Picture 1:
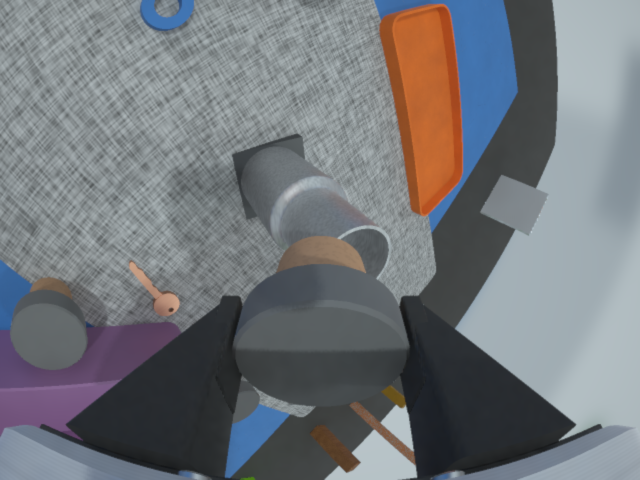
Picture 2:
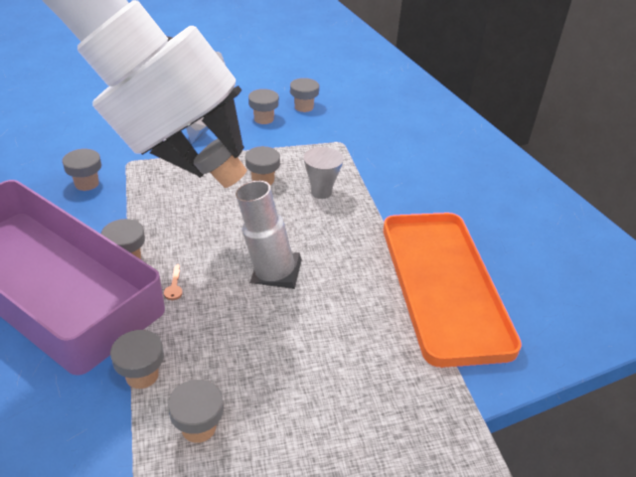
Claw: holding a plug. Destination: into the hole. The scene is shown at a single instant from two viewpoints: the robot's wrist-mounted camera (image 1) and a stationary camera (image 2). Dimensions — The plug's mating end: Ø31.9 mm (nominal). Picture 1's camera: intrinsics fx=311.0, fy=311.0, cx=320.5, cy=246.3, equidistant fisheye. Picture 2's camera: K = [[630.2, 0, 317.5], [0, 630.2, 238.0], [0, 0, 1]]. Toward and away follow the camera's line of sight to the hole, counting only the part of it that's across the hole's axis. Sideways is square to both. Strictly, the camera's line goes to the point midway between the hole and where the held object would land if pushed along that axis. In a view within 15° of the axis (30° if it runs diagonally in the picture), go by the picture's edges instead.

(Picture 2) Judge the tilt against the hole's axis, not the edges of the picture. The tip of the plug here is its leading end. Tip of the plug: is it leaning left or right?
Right.
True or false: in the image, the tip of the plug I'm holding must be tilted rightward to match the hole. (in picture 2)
False
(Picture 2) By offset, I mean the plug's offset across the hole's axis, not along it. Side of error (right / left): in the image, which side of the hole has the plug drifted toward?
Left
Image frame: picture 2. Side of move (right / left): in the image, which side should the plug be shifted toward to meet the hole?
Right
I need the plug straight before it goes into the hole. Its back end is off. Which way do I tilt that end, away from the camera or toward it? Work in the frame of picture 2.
Toward the camera.
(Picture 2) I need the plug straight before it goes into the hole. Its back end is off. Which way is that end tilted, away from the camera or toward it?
Away from the camera.
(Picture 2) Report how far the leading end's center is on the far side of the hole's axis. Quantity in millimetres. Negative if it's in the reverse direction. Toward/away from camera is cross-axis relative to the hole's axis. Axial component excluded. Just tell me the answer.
+17.6
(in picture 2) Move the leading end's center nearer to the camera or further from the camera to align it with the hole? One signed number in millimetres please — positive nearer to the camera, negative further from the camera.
+17.6
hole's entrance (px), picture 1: (355, 264)
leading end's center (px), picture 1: (320, 272)
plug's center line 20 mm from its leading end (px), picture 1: (320, 314)
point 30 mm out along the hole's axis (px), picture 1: (400, 312)
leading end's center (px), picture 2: (235, 178)
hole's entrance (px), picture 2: (252, 190)
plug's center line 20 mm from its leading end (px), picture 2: (222, 163)
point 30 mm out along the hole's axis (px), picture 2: (245, 165)
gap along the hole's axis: 8.7 mm
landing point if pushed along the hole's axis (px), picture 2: (237, 185)
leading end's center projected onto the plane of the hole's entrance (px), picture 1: (310, 258)
